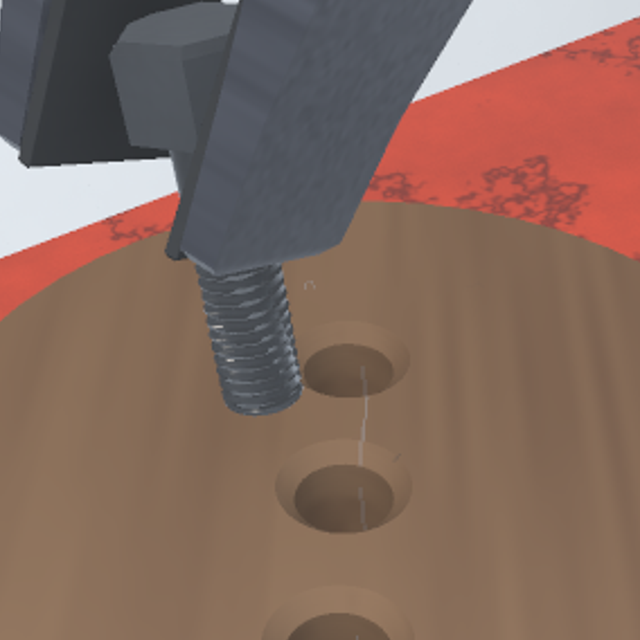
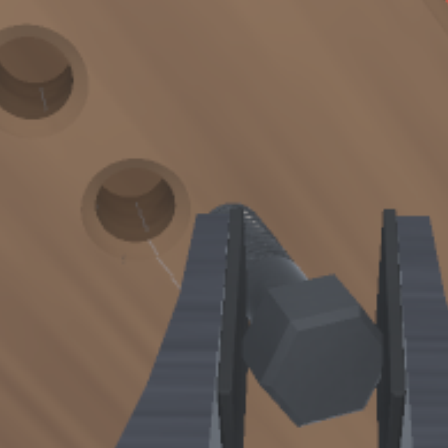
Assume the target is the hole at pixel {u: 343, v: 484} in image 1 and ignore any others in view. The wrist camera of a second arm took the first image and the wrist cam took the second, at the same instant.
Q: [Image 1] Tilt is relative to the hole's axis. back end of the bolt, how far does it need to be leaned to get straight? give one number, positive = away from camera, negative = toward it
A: -9°
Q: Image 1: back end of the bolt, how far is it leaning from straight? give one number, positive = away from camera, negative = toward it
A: +9°
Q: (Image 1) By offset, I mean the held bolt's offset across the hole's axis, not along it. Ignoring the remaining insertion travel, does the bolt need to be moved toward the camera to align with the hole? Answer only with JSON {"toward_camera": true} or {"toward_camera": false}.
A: {"toward_camera": true}
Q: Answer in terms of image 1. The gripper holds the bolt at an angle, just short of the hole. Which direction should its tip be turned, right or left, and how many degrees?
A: Left, 6 degrees
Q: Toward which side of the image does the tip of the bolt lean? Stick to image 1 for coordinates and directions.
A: Right
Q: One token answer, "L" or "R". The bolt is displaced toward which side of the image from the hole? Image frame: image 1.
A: L
